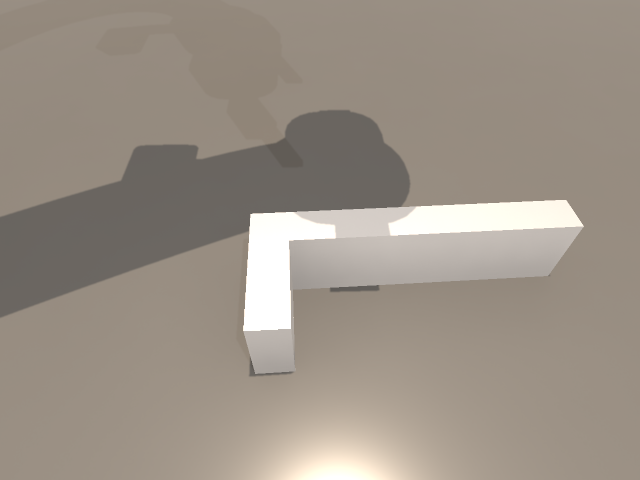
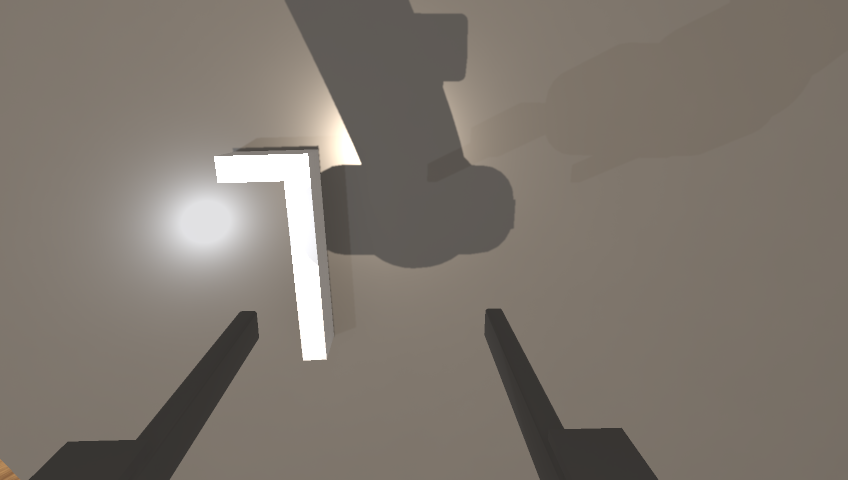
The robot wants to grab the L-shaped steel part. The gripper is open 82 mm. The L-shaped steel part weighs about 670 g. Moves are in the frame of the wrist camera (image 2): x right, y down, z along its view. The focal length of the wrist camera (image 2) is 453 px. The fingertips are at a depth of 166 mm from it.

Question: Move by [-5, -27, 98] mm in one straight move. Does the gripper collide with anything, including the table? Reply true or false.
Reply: false

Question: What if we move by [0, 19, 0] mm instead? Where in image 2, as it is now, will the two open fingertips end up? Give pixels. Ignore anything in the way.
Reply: [259, 374] and [484, 370]

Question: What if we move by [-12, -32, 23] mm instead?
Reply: [249, 235] and [447, 234]

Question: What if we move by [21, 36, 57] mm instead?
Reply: [345, 377] and [511, 373]

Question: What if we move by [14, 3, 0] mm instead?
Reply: [297, 331] and [521, 328]
